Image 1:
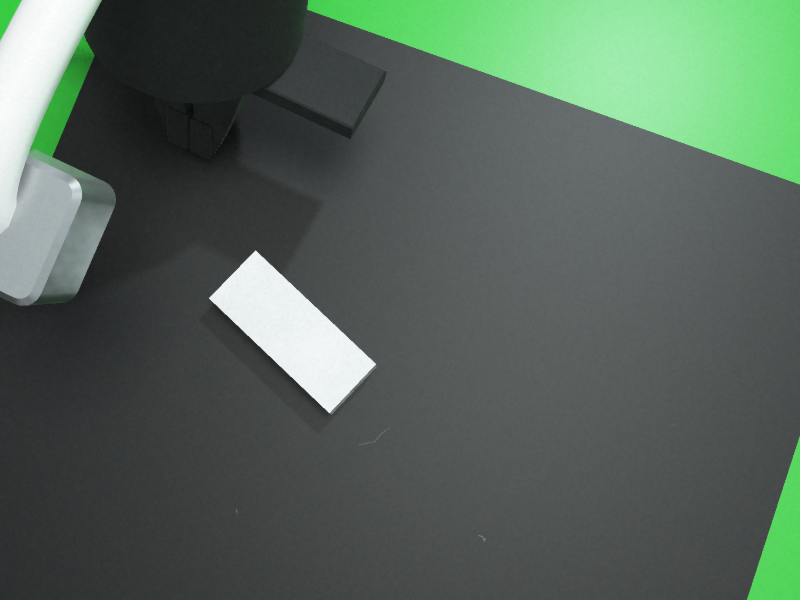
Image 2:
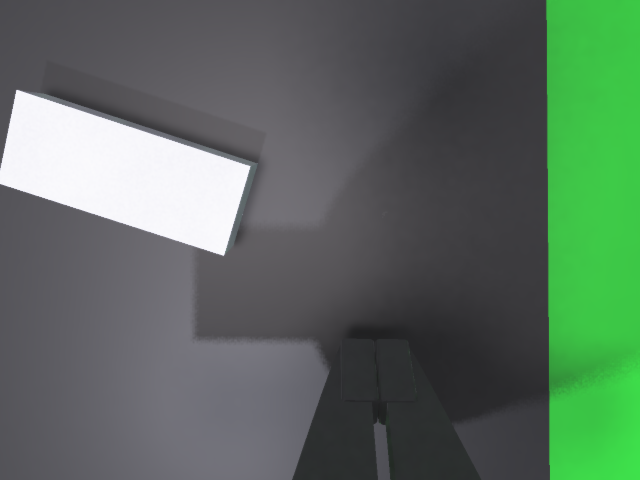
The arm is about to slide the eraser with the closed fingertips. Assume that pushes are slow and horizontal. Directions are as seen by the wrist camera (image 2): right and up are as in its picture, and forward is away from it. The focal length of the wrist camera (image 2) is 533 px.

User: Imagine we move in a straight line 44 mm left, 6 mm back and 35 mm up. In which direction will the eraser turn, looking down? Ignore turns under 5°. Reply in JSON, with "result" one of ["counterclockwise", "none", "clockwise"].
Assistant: {"result": "none"}

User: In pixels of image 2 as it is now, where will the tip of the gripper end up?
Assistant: (191, 210)

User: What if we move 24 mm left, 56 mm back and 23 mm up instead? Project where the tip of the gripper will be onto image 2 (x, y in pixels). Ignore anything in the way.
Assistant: (250, 274)

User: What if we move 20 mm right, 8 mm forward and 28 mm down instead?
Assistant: (444, 450)

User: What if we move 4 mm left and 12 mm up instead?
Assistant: (356, 303)
